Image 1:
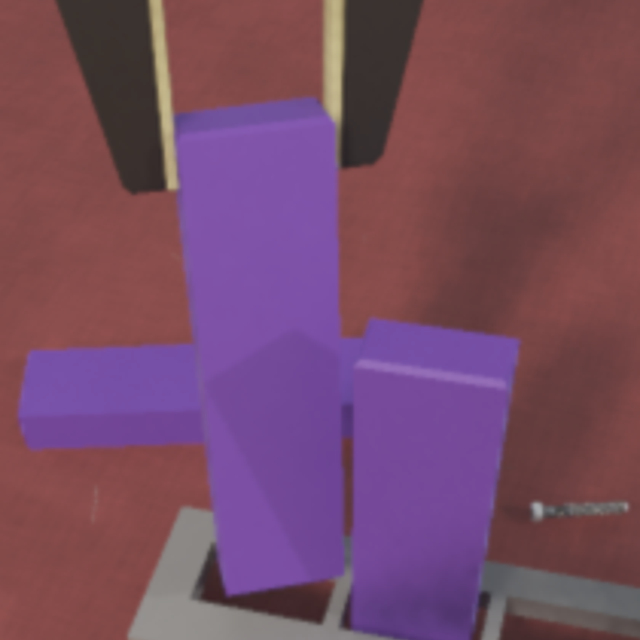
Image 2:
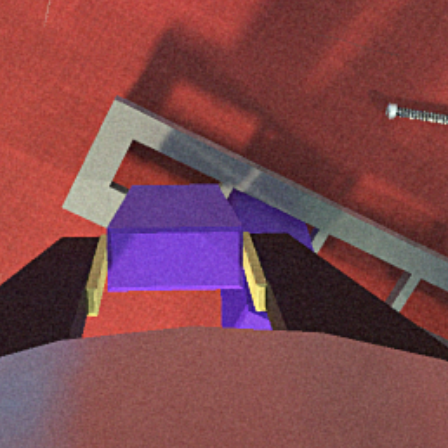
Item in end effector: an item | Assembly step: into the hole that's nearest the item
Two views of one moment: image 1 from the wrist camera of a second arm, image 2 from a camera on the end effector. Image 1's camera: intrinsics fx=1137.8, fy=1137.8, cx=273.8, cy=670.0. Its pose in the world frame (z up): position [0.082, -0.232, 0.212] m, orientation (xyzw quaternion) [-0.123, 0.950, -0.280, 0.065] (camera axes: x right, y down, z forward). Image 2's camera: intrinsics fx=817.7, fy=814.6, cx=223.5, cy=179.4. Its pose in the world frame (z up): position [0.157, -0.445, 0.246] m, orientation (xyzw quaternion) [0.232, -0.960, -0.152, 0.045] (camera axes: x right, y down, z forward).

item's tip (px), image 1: (280, 572)
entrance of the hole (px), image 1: (265, 582)
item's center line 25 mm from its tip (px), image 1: (273, 469)
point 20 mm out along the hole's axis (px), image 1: (259, 520)
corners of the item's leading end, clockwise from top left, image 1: (223, 566), (328, 549), (339, 577), (231, 595)
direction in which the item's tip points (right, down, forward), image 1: [0.06, 0.73, 0.68]
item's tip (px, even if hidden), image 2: (175, 204)
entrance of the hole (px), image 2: (166, 184)
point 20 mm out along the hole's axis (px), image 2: (162, 208)
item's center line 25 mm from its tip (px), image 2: (175, 215)
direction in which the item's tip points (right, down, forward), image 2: [-0.06, -0.08, 0.99]
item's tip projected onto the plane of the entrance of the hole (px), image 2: (176, 196)
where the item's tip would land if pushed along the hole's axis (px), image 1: (282, 592)

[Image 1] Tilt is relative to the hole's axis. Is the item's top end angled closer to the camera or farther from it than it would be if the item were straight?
It's angled farther from the camera.

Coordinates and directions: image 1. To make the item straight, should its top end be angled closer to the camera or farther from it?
It should be angled closer to the camera.

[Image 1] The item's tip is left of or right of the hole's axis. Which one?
right

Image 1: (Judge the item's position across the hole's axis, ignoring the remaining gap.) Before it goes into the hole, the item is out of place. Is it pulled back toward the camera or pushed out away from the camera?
Pulled back

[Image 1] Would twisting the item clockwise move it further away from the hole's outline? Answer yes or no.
No
